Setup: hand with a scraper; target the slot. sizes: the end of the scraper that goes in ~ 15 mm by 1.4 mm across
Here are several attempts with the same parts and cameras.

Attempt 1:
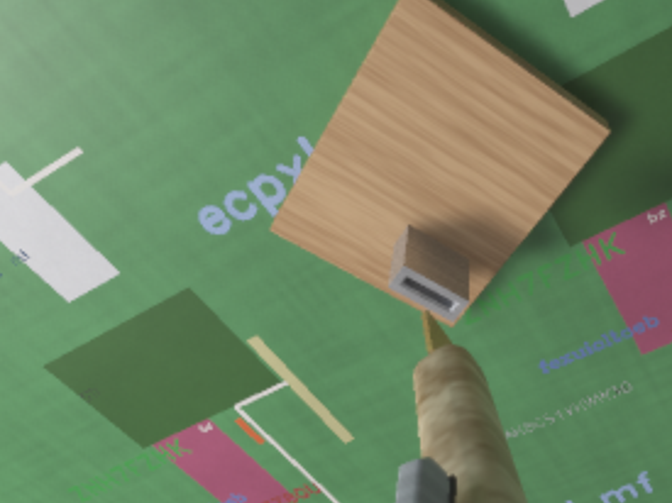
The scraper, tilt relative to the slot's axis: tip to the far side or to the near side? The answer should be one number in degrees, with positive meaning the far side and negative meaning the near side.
17.7
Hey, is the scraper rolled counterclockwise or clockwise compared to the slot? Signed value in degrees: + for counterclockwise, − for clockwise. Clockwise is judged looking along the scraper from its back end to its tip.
-23.4
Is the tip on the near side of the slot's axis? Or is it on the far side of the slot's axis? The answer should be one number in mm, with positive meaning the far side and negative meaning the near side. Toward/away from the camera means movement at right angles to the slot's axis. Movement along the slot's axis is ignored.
-5.0
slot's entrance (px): x=429, y=294
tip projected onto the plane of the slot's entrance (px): x=440, y=281

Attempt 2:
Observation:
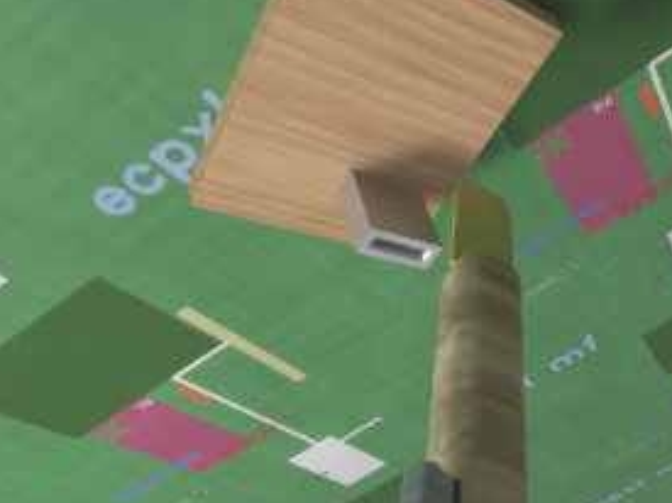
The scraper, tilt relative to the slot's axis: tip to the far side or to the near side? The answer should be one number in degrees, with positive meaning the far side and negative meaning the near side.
15.8
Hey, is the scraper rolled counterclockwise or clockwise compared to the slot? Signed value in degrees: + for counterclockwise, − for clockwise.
1.1
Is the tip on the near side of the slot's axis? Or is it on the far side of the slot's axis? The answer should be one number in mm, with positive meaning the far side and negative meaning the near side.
-19.5
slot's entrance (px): x=400, y=249
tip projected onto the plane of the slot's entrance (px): x=471, y=161
